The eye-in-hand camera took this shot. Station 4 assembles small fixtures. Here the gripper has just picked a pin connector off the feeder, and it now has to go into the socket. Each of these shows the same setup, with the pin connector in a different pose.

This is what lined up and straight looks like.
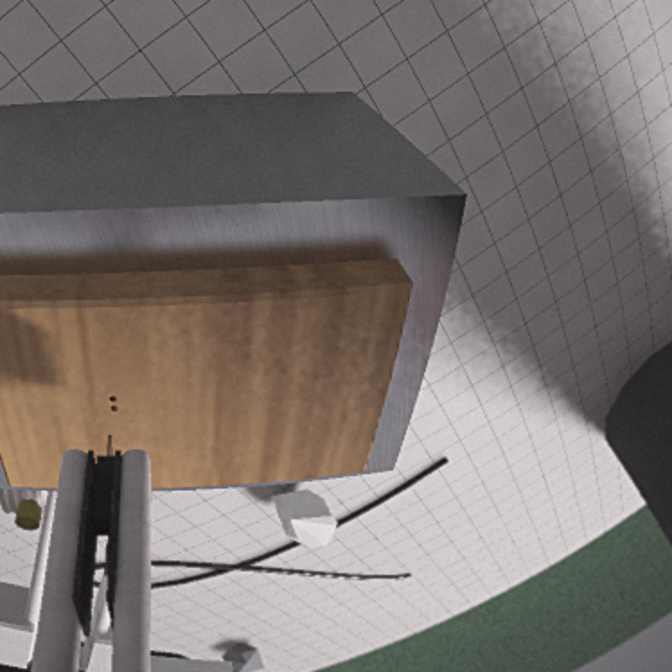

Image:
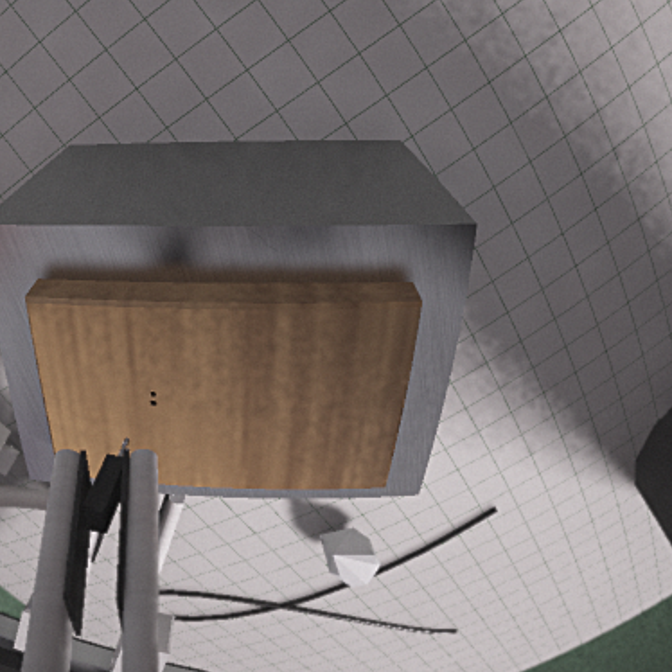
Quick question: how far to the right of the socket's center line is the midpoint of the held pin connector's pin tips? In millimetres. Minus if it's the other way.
-2.3
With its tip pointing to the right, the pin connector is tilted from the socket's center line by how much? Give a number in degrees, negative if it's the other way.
+4
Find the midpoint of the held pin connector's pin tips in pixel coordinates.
(127, 445)
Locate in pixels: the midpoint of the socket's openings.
(153, 398)

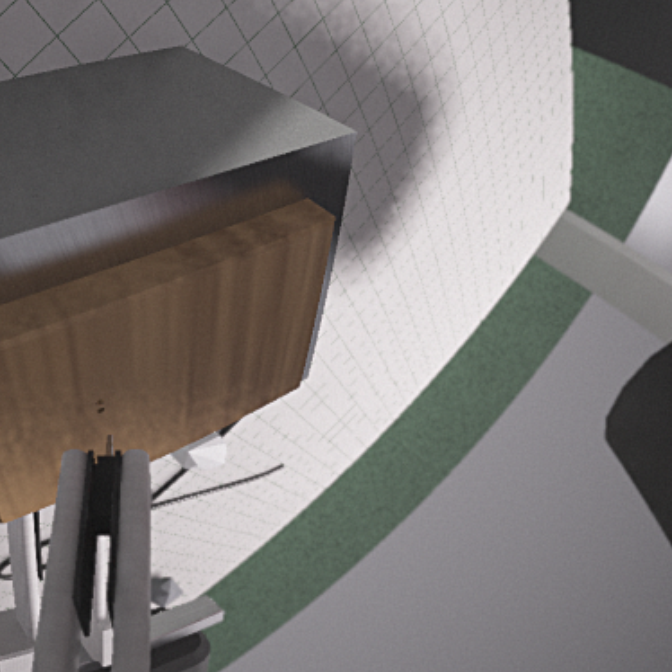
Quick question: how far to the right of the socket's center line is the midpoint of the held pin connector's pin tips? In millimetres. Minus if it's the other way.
-1.9
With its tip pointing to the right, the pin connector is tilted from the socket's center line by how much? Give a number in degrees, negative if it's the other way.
+26
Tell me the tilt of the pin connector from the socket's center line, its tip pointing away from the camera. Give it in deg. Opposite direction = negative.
+15
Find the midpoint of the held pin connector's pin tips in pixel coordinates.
(110, 440)
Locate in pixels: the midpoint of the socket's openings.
(100, 406)

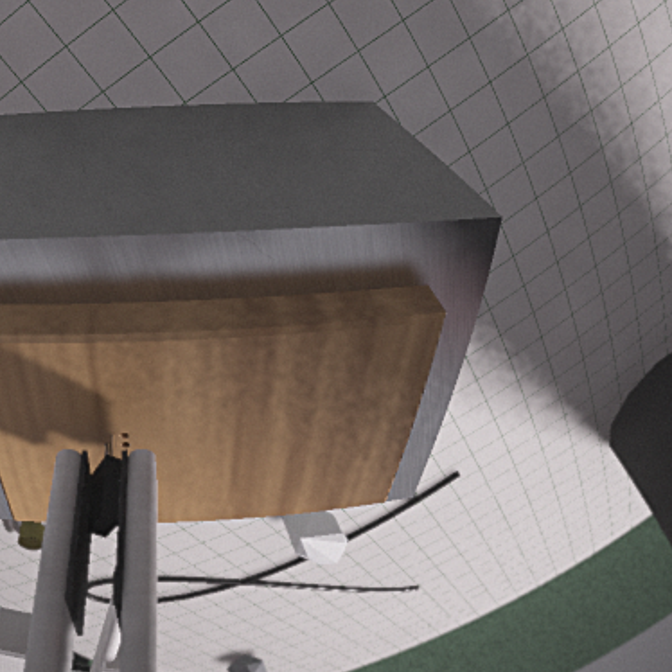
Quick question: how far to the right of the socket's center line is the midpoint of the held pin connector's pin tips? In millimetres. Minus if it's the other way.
-2.6
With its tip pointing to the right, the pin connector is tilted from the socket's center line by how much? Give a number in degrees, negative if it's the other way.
0
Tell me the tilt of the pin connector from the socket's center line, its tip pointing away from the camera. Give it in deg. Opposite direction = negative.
0
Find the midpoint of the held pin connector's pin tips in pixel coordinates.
(110, 440)
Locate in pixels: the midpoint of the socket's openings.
(124, 440)

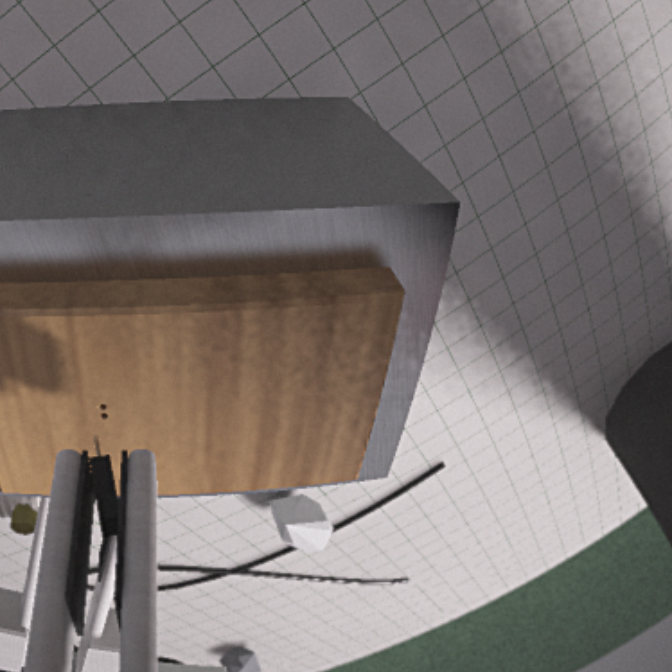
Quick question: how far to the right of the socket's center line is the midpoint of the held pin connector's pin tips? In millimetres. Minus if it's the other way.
-0.7
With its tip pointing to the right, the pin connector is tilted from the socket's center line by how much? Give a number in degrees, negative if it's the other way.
-11
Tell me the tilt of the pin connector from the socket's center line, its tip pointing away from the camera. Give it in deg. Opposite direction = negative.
+1
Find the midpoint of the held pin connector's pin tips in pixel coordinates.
(96, 441)
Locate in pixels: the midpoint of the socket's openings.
(103, 411)

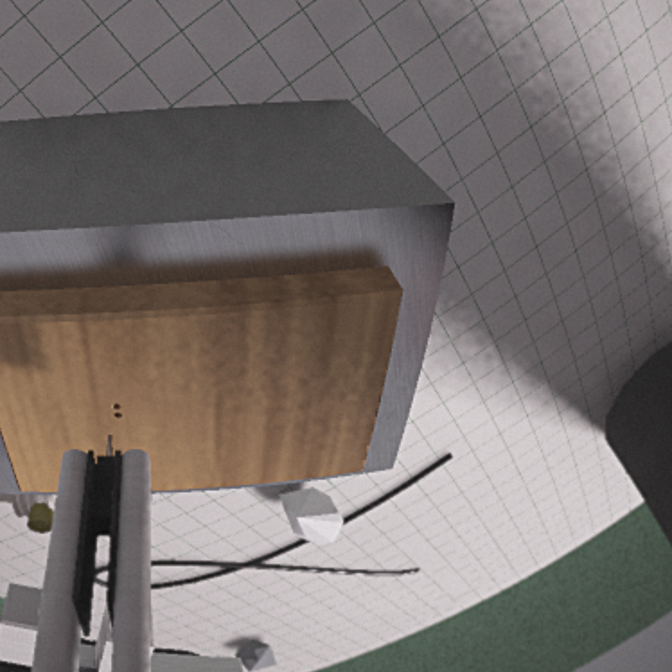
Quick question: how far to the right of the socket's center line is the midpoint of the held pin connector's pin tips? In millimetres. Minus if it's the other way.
-0.9
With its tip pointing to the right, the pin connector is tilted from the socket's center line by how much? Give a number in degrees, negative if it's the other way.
0
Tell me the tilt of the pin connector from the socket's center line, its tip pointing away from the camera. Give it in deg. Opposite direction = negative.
0
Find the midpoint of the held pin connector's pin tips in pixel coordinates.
(110, 440)
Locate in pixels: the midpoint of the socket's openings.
(117, 411)

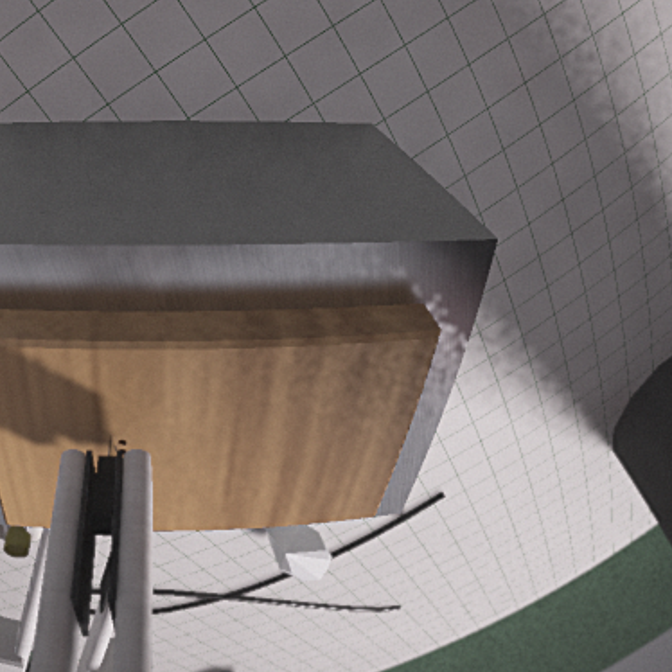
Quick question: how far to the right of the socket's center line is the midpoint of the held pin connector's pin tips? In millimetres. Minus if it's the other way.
-1.6
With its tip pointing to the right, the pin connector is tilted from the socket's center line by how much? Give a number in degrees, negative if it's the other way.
+3
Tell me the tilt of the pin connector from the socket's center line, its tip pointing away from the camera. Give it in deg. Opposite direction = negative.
0
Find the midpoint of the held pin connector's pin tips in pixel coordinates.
(113, 441)
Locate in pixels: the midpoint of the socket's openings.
(122, 447)
